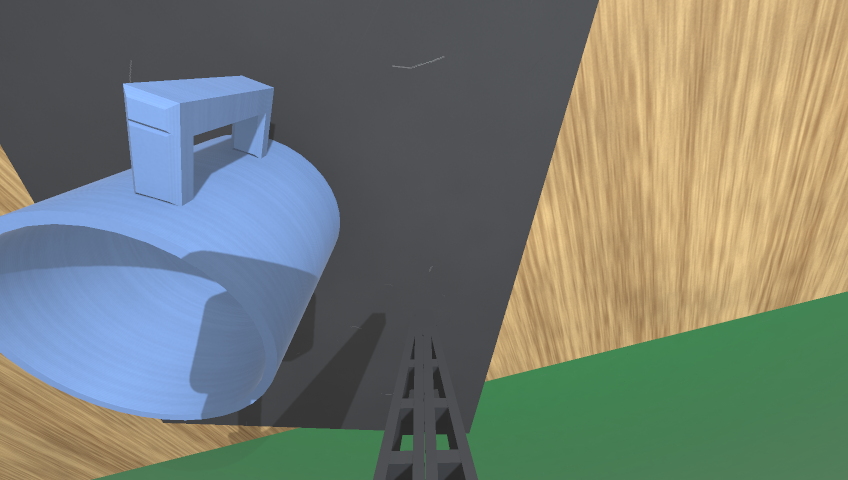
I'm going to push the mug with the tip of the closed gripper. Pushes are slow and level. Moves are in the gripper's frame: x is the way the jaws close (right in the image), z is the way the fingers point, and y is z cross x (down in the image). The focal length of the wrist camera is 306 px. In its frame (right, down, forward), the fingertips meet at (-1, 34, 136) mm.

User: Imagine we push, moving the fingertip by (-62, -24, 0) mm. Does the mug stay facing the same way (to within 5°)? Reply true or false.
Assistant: true

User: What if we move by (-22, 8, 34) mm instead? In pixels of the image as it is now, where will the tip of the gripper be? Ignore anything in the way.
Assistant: (381, 284)

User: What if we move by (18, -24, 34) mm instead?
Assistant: (457, 231)

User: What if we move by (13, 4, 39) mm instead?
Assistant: (445, 272)

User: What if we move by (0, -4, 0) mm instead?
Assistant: (422, 310)
